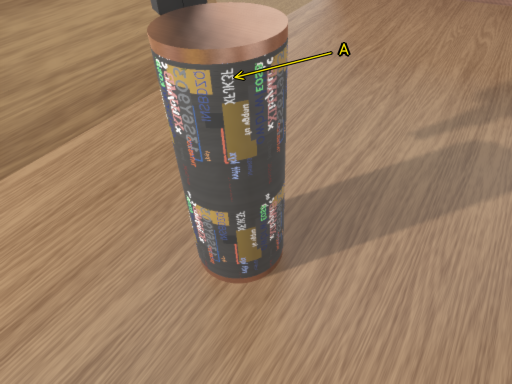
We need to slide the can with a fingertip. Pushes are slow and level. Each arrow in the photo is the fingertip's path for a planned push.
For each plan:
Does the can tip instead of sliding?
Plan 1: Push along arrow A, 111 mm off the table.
Yes
